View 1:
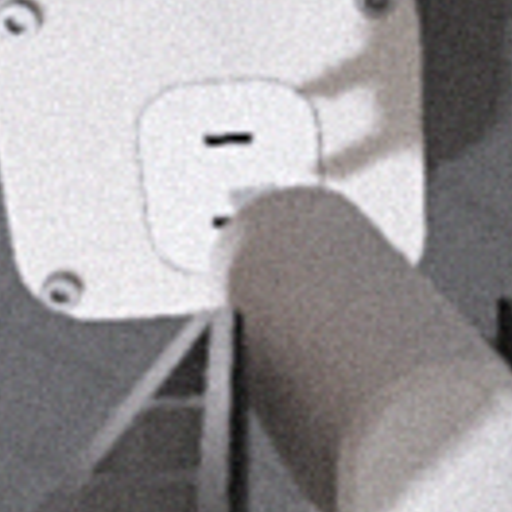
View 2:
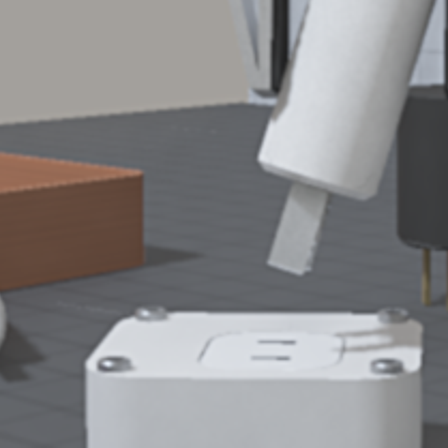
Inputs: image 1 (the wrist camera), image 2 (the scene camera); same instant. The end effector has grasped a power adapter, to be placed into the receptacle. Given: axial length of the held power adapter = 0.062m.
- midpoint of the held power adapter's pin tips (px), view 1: (253, 236)
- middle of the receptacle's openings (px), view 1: (232, 180)
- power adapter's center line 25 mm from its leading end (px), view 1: (317, 321)
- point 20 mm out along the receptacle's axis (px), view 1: (231, 261)
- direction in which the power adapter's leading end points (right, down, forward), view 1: [-0.30, -0.39, 0.87]
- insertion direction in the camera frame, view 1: [-0.02, -0.53, 0.85]
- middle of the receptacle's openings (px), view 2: (273, 350)
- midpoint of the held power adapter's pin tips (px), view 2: (289, 267)
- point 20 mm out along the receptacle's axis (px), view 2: (273, 236)
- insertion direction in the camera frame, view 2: [0.00, 0.99, 0.13]
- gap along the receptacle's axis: 14.6 mm
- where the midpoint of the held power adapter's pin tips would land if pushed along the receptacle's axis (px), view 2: (289, 349)
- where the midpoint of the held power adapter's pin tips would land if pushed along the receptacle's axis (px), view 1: (252, 178)
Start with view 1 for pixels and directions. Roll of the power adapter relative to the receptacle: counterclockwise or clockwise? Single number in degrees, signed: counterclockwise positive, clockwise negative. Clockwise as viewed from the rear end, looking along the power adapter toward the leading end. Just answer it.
-2
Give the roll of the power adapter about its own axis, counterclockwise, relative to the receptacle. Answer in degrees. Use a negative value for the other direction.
-2
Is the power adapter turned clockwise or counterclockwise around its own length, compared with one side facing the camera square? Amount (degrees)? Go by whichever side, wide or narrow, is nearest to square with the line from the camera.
30 degrees clockwise
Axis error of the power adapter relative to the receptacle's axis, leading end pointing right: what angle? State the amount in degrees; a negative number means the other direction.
-17
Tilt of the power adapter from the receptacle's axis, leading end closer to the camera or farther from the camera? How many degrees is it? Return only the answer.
8 degrees farther
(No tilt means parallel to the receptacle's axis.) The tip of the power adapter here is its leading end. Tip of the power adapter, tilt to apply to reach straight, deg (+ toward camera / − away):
8°
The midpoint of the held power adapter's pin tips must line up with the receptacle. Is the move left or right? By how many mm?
2.7 mm left
